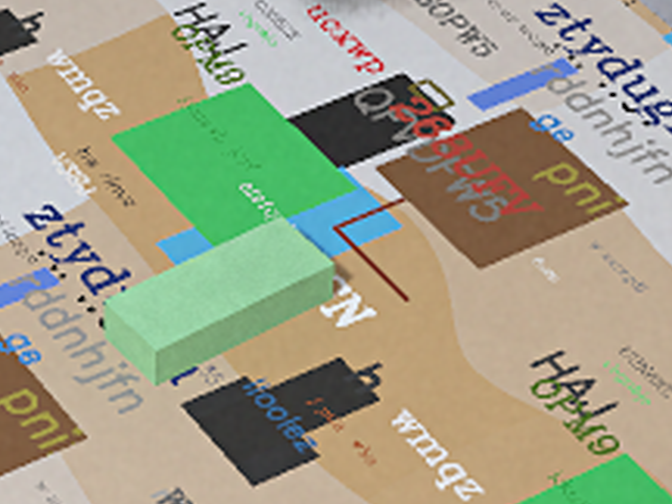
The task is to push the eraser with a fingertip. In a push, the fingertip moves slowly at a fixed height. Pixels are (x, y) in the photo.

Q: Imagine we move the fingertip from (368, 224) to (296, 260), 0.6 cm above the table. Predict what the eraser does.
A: It slides along with almost no turn.
